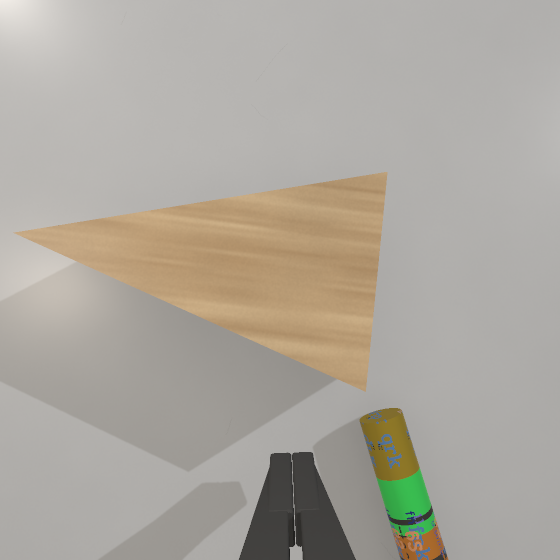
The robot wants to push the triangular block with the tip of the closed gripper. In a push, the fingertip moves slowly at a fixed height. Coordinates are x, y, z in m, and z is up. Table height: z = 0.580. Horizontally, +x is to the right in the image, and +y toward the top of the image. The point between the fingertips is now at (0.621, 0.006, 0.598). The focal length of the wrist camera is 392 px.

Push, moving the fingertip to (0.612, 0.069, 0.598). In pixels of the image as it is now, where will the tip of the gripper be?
(265, 281)

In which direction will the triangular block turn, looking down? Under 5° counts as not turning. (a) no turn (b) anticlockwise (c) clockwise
b

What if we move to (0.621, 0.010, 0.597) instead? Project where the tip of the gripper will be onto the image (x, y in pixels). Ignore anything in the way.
(292, 452)

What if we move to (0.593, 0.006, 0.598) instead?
(208, 466)

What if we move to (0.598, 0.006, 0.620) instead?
(213, 492)
